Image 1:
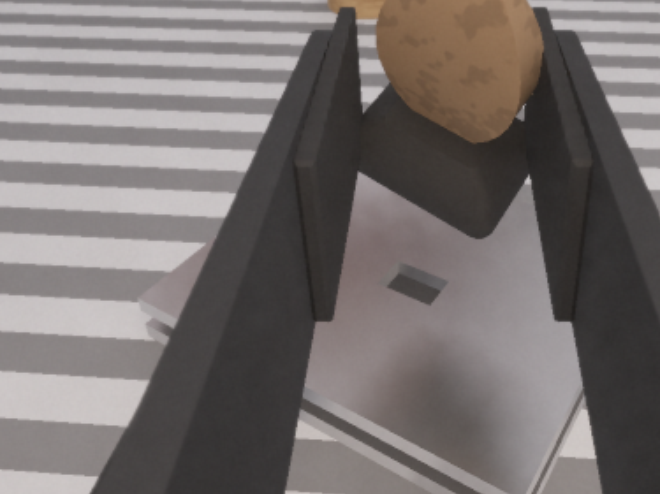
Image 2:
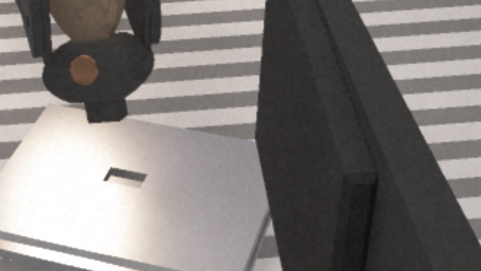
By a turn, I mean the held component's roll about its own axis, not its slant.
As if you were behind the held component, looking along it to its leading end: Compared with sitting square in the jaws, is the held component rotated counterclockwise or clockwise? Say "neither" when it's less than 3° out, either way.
clockwise
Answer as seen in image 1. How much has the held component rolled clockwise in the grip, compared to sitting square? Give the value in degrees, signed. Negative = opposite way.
31
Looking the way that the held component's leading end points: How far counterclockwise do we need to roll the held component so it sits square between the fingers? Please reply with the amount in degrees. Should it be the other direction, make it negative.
31
